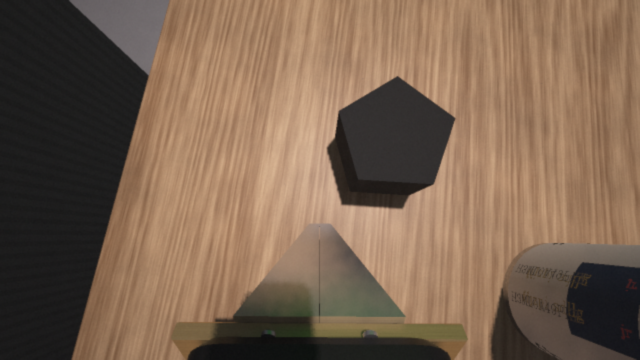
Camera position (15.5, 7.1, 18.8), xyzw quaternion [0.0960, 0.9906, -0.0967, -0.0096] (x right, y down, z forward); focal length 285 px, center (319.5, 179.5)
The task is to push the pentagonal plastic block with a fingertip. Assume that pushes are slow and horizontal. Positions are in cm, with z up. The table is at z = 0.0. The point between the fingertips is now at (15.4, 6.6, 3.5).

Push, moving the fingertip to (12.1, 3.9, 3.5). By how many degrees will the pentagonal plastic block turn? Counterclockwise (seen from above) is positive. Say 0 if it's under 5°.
0
